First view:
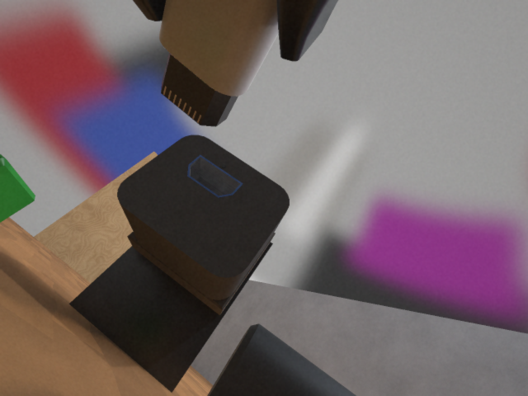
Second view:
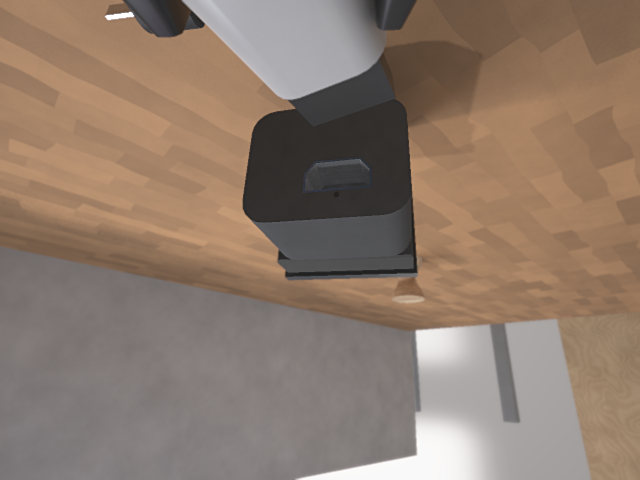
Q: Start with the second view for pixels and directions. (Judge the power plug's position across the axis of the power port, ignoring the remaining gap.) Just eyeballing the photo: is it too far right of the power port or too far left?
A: It's too far right.
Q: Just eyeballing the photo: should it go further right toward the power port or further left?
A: It should go further left.
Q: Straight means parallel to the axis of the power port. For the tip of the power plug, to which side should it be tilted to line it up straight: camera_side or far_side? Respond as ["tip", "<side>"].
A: ["tip", "camera_side"]
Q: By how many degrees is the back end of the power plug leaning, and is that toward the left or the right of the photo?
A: 14.6°, toward the left.
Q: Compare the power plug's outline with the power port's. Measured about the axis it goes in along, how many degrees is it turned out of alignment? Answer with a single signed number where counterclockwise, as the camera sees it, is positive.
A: +3.8 degrees
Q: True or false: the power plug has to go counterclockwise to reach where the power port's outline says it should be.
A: False.
